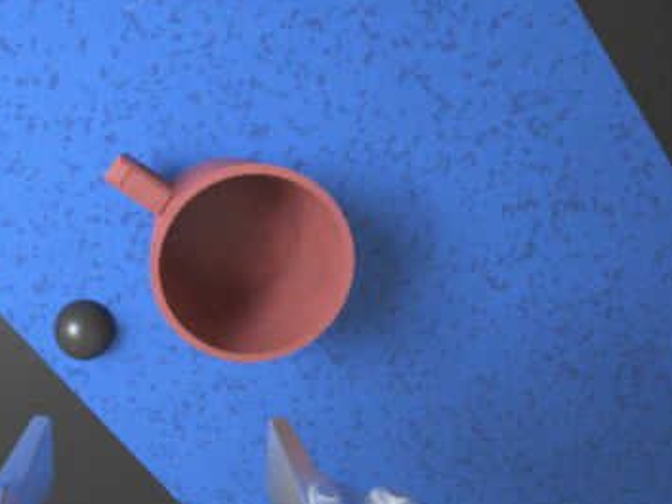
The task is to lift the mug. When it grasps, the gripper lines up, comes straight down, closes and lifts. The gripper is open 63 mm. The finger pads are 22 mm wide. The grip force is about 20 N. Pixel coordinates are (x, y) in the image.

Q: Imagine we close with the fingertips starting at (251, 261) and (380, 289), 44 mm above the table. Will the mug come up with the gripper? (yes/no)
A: yes
